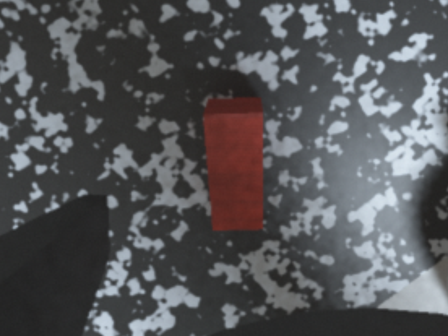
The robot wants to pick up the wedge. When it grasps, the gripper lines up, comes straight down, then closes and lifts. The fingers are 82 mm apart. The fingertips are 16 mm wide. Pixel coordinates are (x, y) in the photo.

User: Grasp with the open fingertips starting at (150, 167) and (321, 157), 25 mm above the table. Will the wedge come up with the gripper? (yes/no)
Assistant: no
